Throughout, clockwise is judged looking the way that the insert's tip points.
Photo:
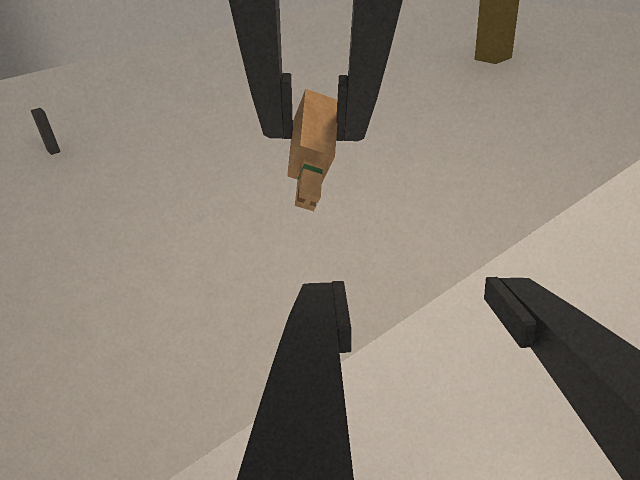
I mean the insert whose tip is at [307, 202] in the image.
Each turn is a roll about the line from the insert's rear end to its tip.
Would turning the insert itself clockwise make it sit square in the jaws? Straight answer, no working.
Yes
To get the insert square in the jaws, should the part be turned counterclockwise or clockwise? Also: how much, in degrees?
Clockwise, 19°
